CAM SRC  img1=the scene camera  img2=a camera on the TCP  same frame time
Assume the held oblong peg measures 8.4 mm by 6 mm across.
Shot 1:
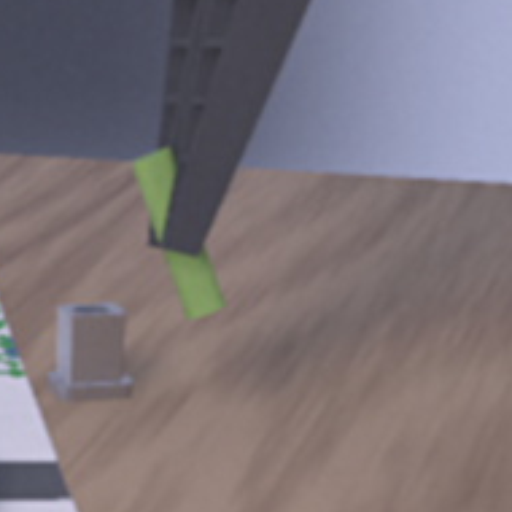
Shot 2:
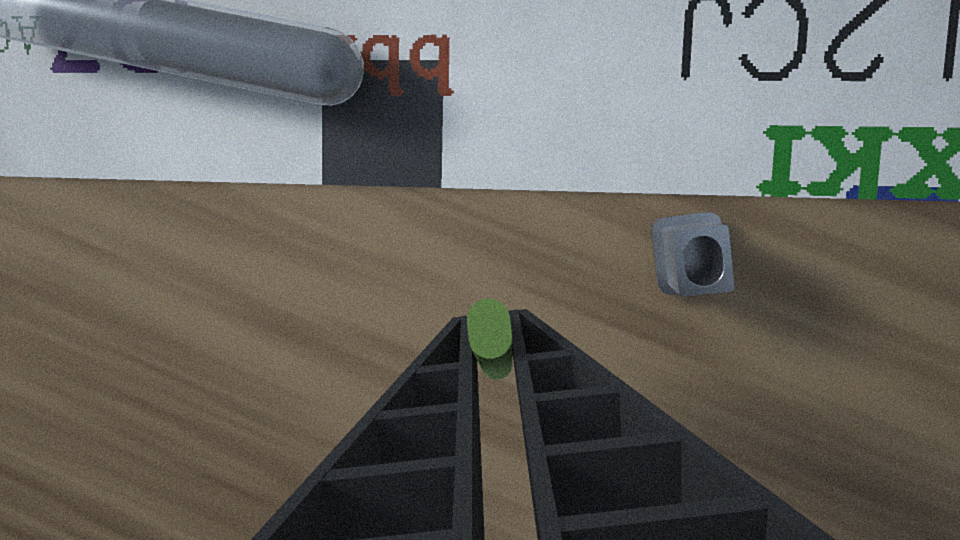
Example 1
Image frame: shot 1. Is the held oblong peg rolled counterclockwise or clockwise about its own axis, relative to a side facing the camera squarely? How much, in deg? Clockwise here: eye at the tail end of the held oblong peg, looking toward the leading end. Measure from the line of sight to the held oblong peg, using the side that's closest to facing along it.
Unclear from this view: probably between 3 degrees counterclockwise and 34 degrees counterclockwise. I'd look again from closer, or from another side.
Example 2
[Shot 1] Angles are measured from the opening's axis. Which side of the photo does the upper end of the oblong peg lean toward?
The left.
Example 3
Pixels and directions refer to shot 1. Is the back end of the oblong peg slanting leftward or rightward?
It slants leftward.
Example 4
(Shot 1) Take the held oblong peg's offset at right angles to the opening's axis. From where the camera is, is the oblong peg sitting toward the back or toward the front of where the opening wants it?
front
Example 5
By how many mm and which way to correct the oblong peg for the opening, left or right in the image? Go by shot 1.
23.9 mm left
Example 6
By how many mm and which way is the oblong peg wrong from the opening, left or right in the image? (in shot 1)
23.9 mm right
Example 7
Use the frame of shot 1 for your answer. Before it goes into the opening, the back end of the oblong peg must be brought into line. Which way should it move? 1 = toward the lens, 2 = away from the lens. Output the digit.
1
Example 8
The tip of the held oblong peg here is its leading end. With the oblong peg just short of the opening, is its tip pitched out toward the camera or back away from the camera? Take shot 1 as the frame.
Out toward the camera
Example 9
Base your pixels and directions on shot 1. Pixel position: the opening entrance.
(91, 309)
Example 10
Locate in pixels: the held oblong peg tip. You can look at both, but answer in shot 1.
(205, 311)
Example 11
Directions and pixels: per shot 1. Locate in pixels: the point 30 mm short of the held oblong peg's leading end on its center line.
(156, 171)
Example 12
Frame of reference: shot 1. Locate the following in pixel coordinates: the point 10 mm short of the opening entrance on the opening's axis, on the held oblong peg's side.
(92, 263)
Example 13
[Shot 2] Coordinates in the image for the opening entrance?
(703, 261)
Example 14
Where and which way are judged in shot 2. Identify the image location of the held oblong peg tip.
(496, 357)
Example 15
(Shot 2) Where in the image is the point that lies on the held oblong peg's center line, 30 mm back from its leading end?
(490, 331)
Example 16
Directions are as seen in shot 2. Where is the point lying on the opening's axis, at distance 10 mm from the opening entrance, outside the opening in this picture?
(714, 266)
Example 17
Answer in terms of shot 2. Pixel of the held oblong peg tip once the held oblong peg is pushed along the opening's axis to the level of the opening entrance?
(500, 347)
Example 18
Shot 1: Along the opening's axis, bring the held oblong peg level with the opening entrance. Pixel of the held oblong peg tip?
(204, 350)
